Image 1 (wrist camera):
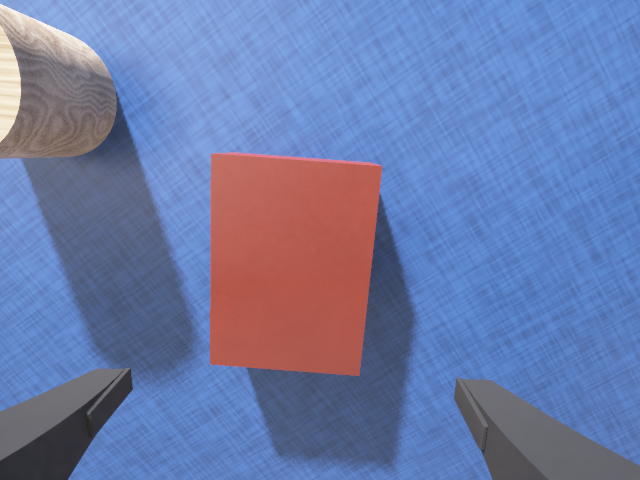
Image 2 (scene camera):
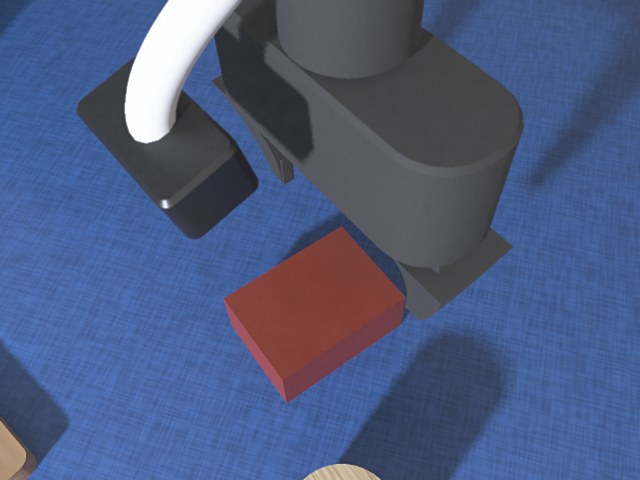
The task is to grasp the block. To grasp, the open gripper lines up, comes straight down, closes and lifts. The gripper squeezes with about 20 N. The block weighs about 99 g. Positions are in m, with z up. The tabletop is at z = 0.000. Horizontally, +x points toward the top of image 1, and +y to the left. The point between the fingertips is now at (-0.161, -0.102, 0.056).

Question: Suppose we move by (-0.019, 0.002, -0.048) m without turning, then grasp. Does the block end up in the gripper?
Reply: No.
